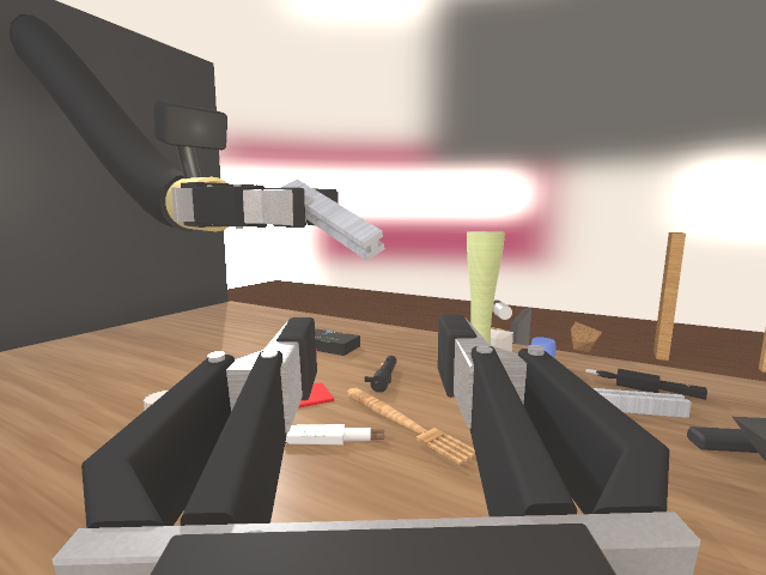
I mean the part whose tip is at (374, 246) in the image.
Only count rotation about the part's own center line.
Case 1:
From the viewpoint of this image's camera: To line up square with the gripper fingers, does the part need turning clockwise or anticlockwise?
Clockwise

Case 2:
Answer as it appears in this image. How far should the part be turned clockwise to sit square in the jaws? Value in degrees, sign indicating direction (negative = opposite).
+30

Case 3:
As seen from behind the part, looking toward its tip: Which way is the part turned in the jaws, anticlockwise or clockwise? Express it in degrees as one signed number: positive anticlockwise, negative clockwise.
-30

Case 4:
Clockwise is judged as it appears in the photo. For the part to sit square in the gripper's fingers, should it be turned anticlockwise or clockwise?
Clockwise
